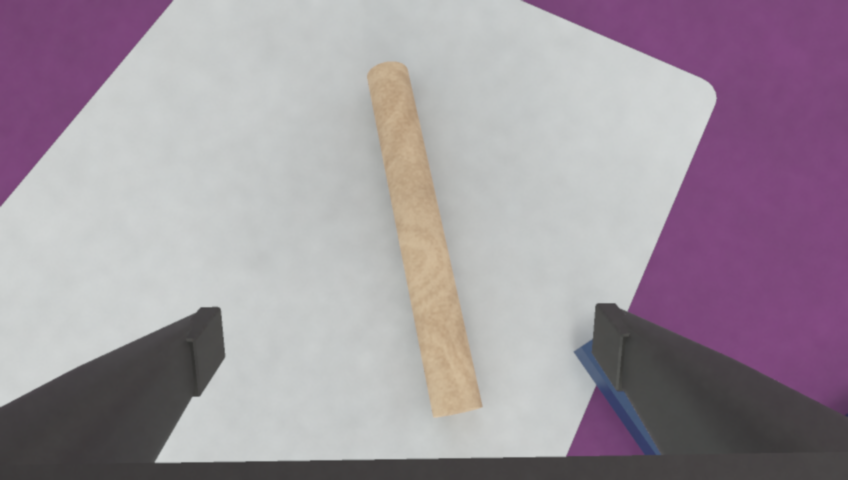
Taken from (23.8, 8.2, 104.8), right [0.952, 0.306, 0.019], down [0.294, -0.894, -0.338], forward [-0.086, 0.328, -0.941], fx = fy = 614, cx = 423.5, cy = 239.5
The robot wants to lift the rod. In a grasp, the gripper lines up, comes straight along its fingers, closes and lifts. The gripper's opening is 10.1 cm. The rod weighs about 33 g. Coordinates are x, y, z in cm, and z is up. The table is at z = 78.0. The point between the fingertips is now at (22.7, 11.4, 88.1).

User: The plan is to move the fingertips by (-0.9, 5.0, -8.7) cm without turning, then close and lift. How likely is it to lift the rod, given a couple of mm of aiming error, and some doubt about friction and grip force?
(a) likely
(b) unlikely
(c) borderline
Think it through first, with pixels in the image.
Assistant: Open fingertips: (309, 256) and (541, 254)
Their height above the table: 1.4 cm
Way in: clear.
The fingers overlap it by 1.1 cm from their tips.
Width at the pads: 2.0 cm
Once gripped, the pads press on it about 15° from head-on.
Weight: about 33 g
Center of mass: (419, 226)
The pads can hold that.
Answer: a
